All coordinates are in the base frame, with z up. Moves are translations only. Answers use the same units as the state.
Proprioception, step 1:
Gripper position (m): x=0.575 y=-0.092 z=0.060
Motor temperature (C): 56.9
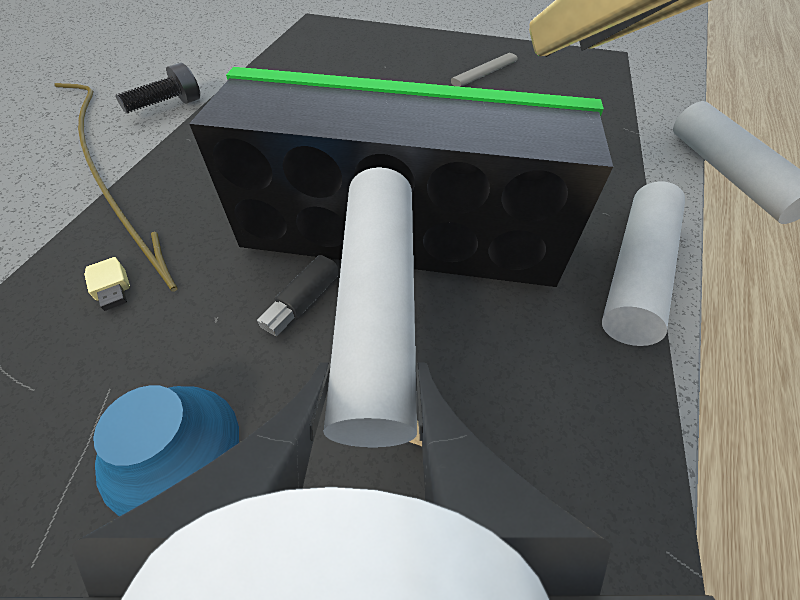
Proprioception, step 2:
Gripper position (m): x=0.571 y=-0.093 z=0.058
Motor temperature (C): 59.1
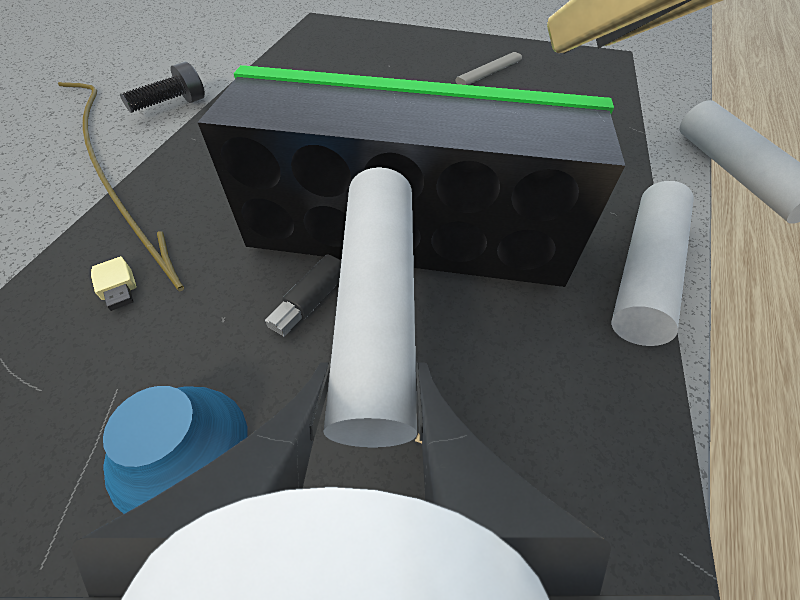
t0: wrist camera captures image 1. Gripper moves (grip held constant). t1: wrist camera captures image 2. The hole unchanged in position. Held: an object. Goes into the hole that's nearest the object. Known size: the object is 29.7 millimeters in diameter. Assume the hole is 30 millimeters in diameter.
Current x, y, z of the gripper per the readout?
x=0.571 y=-0.093 z=0.058
